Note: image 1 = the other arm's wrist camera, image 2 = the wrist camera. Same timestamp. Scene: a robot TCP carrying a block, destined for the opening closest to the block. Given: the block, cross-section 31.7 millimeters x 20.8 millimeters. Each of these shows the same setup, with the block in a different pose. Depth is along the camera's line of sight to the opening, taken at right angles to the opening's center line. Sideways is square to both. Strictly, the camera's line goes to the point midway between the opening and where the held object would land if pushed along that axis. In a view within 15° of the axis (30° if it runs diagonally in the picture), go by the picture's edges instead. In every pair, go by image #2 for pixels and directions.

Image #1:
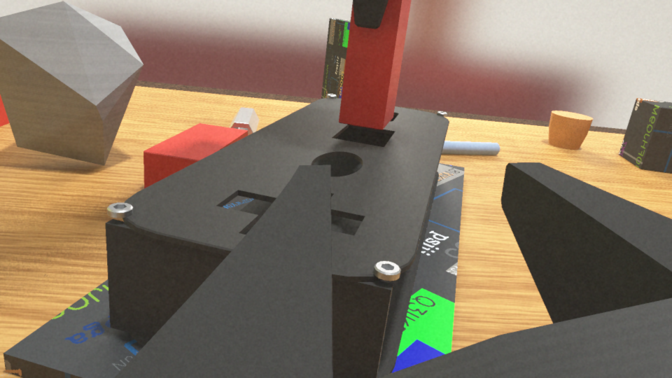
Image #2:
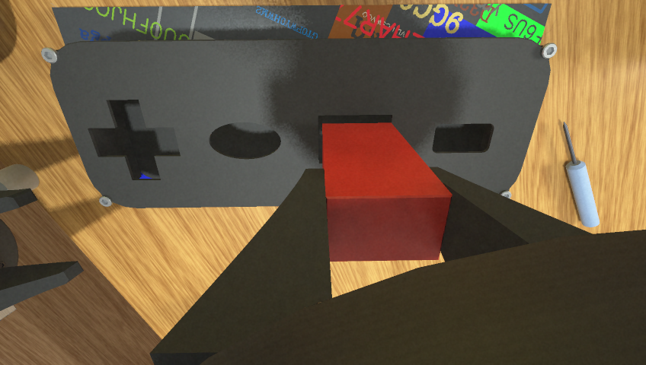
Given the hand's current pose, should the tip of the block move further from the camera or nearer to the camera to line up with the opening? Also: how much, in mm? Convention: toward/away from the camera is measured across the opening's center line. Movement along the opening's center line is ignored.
0.0 mm
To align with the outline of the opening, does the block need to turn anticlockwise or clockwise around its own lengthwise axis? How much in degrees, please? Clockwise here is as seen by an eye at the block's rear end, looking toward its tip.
0 deg
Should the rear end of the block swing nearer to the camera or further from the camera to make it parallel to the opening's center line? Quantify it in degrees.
0 deg
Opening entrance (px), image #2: (354, 139)

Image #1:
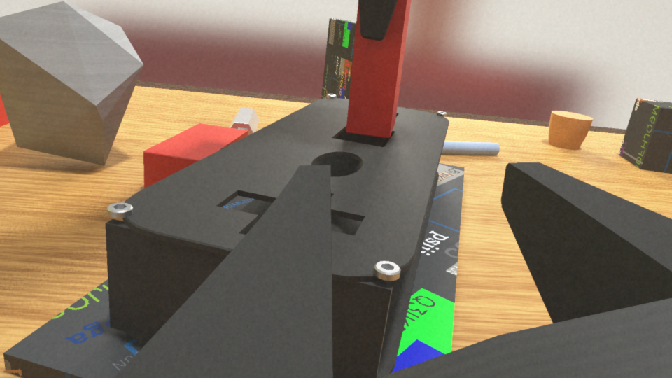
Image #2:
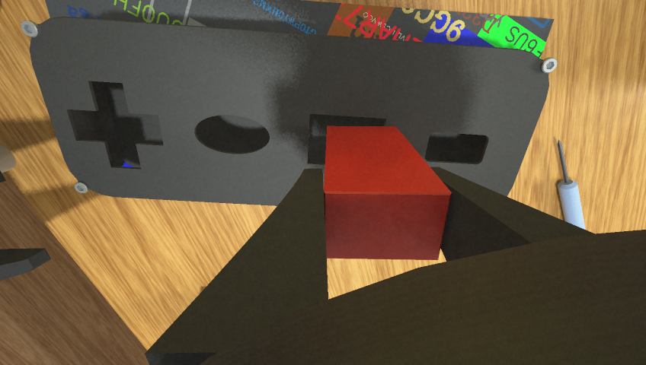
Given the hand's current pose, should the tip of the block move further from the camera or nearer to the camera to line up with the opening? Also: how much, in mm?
4.1 mm nearer
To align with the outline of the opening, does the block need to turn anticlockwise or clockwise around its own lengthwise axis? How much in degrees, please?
4 deg clockwise
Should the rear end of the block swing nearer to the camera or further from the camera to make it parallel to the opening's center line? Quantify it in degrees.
2 deg further
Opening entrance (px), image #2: (345, 141)

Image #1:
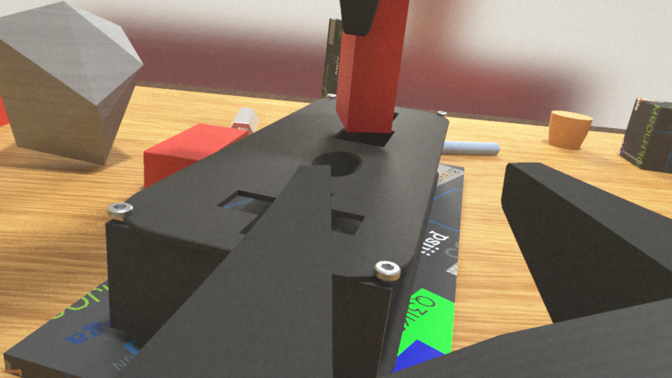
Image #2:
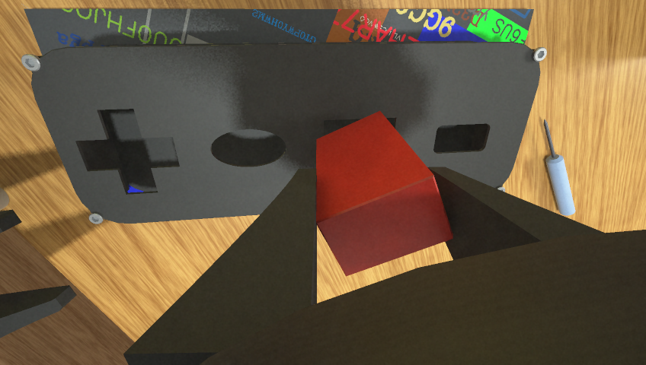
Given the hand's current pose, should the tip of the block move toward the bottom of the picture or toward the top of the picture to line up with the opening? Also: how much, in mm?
1.9 mm down
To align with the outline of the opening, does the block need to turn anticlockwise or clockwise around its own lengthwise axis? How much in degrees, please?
24 deg clockwise
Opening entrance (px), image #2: (359, 143)

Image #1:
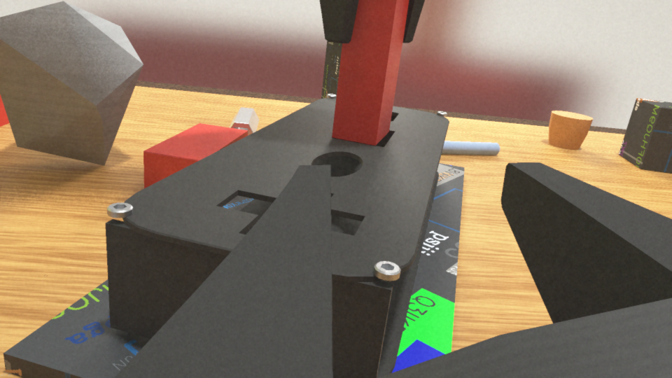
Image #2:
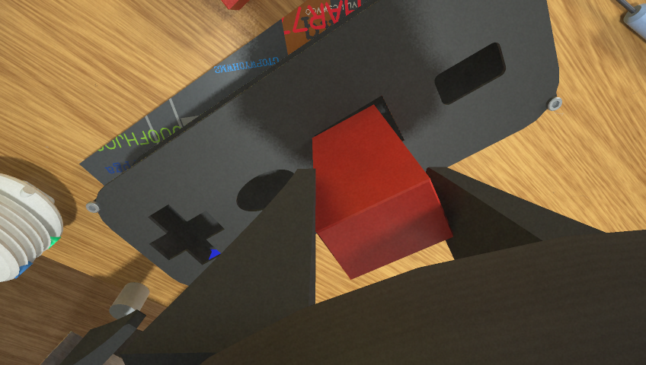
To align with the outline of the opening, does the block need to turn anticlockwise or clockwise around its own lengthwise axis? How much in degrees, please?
2 deg anticlockwise
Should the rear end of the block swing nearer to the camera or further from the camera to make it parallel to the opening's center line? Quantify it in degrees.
0 deg
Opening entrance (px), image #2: (359, 138)

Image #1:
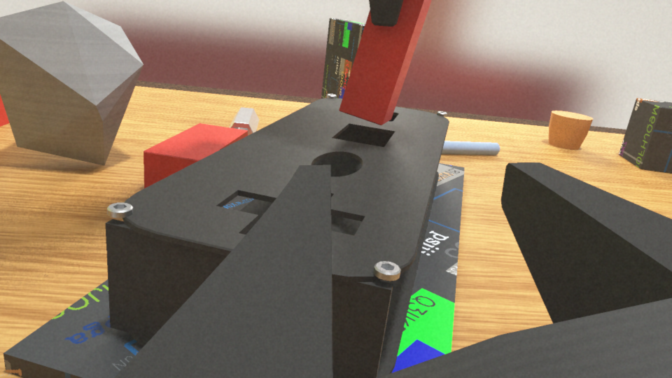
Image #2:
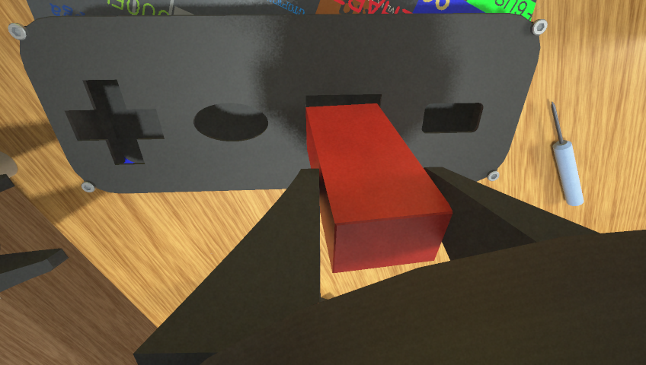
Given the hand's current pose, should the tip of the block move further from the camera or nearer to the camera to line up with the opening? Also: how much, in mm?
1.1 mm further
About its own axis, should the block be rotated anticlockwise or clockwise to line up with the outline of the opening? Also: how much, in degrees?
0 deg
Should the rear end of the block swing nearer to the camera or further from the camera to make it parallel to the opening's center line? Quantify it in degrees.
11 deg nearer
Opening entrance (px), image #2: (343, 120)
